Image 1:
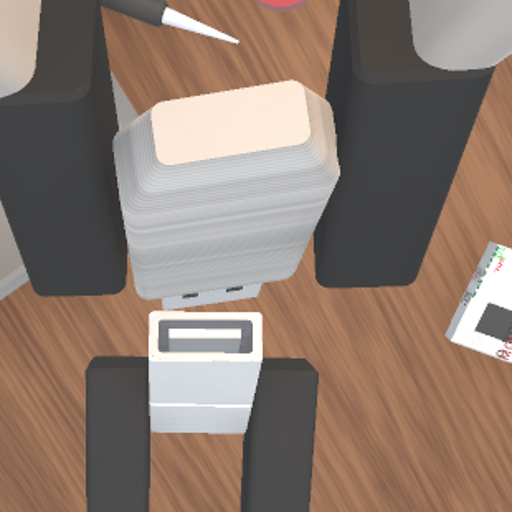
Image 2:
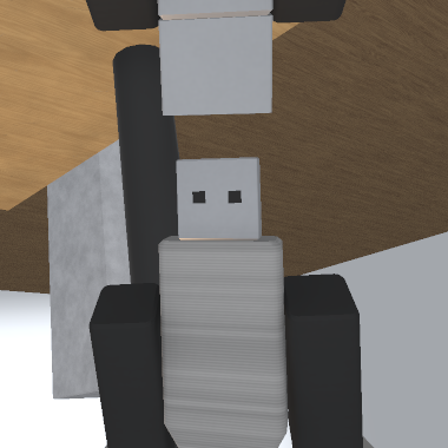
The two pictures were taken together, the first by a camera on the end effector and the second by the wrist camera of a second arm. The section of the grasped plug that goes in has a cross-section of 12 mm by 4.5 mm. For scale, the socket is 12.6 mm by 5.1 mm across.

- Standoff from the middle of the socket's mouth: 8.3 mm
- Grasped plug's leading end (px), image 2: (217, 158)
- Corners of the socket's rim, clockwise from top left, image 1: (158, 319), (252, 320), (253, 353), (157, 352)
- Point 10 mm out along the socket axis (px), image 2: (217, 174)
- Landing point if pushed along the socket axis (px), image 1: (204, 321)
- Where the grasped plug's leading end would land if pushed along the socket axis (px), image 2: (216, 104)
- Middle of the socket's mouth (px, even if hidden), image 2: (216, 108)
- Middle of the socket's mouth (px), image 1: (205, 336)
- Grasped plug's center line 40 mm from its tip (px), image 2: (226, 426)
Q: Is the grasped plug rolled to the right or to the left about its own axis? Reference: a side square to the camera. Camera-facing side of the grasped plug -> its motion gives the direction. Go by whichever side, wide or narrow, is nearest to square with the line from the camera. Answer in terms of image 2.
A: Left
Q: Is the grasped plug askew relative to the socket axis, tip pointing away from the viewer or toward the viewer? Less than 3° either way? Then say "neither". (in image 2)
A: Away
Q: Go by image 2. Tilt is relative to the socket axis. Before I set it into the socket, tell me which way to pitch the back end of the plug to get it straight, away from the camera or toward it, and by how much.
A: Away from the camera by 18°
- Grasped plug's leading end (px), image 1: (208, 286)
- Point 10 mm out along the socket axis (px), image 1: (209, 294)
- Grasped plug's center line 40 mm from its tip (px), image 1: (226, 152)
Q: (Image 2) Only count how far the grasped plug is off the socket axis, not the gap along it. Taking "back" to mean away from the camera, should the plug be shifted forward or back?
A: forward
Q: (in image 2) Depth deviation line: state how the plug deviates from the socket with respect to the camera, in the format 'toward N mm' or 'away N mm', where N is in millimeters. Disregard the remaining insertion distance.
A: away 2.3 mm
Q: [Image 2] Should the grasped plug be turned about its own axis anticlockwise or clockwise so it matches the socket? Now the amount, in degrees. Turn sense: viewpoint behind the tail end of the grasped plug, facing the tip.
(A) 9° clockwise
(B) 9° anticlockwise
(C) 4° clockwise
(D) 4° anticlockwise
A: A
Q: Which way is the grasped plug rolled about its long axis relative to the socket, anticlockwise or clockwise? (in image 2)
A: Anticlockwise
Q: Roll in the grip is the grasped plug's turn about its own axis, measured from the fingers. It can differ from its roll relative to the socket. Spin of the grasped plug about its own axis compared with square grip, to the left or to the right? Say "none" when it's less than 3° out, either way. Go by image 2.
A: Left
